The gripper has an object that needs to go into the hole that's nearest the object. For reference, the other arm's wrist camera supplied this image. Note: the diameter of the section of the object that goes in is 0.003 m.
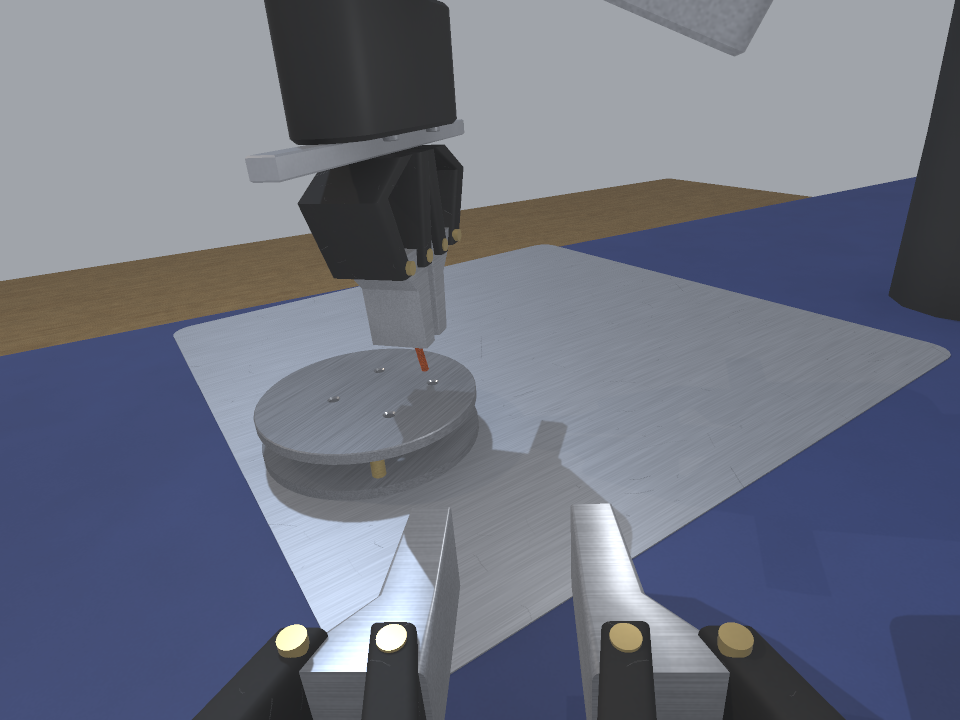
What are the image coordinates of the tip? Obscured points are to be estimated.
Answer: (425, 369)

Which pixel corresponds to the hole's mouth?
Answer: (432, 382)

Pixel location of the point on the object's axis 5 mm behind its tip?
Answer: (422, 359)

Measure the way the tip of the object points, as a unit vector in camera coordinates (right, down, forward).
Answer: [0.19, 0.78, 0.60]

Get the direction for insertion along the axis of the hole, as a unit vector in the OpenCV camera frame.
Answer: [0.06, 0.90, 0.42]

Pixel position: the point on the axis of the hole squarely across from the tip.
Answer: (431, 369)

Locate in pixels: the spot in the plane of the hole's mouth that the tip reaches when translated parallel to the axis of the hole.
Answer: (426, 382)

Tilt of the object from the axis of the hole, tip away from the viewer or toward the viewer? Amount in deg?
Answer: away, 11 deg

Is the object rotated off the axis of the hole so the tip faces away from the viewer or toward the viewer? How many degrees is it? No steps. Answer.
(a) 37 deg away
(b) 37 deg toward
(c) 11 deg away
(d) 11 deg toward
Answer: c

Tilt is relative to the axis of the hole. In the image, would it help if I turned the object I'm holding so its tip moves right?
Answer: No

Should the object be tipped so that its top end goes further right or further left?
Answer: right

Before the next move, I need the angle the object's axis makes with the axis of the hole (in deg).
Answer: 14 deg
